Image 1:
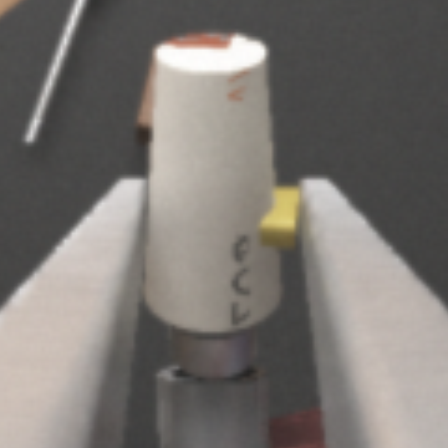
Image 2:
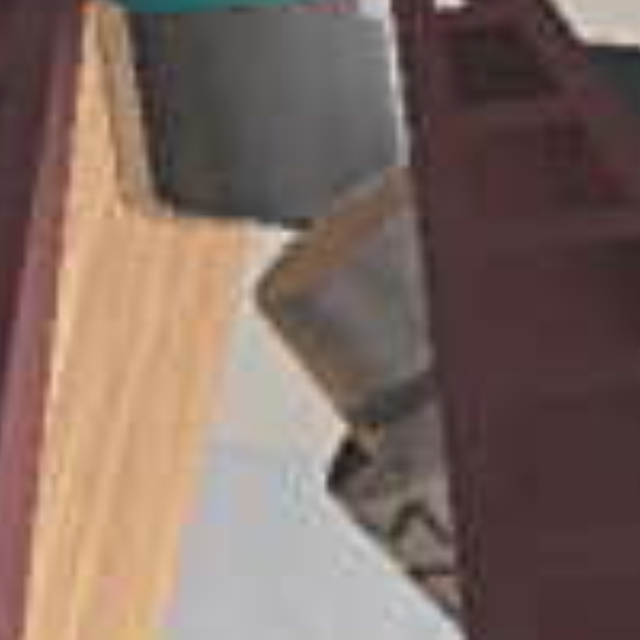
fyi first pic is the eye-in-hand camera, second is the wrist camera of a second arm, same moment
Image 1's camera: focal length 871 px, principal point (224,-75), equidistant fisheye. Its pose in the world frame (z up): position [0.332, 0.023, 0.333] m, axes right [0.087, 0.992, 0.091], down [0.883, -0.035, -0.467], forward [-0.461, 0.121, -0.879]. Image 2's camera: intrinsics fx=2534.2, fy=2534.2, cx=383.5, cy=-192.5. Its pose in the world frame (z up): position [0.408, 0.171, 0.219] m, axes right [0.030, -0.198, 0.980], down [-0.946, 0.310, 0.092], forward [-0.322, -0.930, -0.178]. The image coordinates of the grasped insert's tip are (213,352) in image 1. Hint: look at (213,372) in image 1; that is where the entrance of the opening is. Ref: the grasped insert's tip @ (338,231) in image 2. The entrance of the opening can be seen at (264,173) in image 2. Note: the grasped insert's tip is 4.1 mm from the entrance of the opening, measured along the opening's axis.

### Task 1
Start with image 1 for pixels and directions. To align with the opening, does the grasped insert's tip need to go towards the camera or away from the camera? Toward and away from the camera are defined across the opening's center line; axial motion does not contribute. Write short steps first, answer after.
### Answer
Image 1: leading end at (213,352), opening at (213,372)
Image 2: leading end at (338,231), opening at (264,173)
Let g be the gap along the axis, d the offset away from image 1's camera, and s the offset to the right in image 1
s ≈ 0.0 mm
In image 1 it looks 3.3 mm out along the axis: 0.98 g + 0.18 d = 3.3
In image 2 it looks 4.0 mm across the axis (right is positive): -0.98 d - 0.21 s = 4.0
Solving: g = 4.1 mm, d = -4.1 mm
=> away
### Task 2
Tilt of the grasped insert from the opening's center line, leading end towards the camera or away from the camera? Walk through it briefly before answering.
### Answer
If it were straight, the grasped insert would be seen about 81° from end-on
It's seen about 50° from end-on
Its rear end leans 81 - 50 = 31° towards the camera, so its leading end points away from the camera
=> away
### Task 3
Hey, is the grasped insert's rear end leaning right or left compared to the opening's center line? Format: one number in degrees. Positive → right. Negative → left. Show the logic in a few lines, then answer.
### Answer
Leading end at (213,352)
50 mm back along its center line: (211,61)
If it were straight, that would be at (208,46)
The difference has a component of 2.1 px right
At about 6.7 px/mm, that's 2.1 / 6.7 = 0.3 mm
Its rear end leans asin(0.3 / 50) = 0° that way
=> 0
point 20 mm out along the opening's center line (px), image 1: (211,254)
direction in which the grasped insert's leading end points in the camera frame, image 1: [0.00, 0.98, 0.20]
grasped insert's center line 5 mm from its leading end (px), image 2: (387,293)
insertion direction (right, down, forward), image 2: [-0.11, -0.96, -0.24]
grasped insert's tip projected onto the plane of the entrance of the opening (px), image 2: (330,169)
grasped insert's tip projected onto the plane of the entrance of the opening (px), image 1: (213,376)
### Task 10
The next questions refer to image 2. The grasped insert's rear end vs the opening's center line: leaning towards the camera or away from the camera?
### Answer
towards
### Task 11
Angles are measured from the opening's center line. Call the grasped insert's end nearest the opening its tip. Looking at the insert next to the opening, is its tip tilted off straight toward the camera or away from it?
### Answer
Its tip is tilted off away from the camera.
